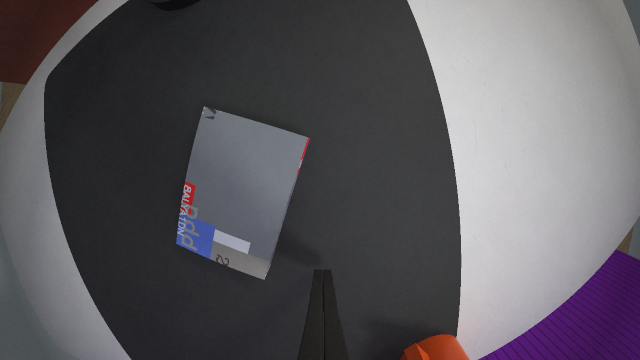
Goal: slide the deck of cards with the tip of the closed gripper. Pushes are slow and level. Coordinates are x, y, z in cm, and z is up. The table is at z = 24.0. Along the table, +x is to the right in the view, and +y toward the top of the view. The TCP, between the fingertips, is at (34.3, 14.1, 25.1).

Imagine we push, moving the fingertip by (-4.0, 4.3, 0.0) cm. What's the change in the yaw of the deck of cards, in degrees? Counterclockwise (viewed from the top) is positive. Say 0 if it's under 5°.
0

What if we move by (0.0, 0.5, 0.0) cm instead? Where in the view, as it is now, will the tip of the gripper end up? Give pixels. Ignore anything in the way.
(322, 268)

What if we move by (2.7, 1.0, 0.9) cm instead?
(363, 266)
